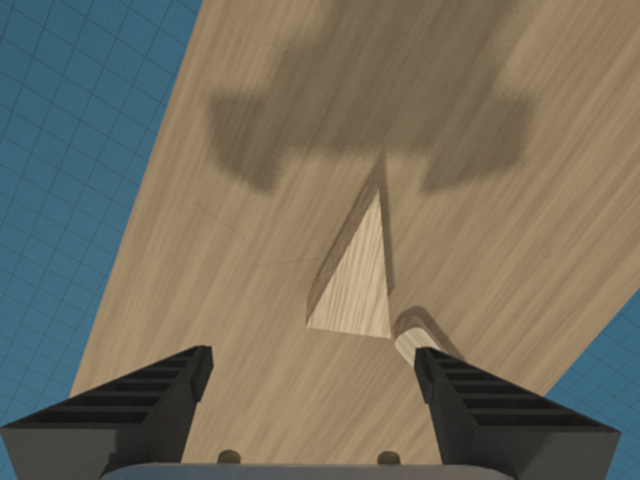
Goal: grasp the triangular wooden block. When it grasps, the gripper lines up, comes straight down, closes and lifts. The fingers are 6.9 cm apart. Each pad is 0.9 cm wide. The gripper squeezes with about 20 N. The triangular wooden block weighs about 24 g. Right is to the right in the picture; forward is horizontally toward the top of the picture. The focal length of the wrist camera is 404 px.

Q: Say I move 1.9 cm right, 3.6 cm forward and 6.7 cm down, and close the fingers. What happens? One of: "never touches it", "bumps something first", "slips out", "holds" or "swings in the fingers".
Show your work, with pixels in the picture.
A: Open fingertips: (282, 201) and (431, 202)
Their height above the table: 1.1 cm
Way in: clear.
The fingers overlap it by 1.7 cm from their tips.
Width at the pads: 0.7 cm
Once gripped, the pads press on it about 15° from head-on.
Weight: about 24 g
Center of mass: (355, 276), 3.7 cm horizontally from the middle of where it's gripped
The pads can hold that.
Answer: holds

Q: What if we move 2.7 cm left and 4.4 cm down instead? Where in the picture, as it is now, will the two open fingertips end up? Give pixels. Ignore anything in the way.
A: (177, 293) and (332, 294)

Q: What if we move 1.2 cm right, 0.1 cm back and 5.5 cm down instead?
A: (267, 283) and (413, 284)

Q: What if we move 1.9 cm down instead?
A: (225, 324) and (404, 325)

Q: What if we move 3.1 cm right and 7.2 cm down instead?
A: (310, 267) and (445, 267)

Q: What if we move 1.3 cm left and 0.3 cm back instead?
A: (177, 363) and (376, 364)

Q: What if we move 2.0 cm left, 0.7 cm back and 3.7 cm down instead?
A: (188, 315) and (347, 316)

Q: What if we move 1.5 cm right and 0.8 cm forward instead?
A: (255, 336) and (460, 337)
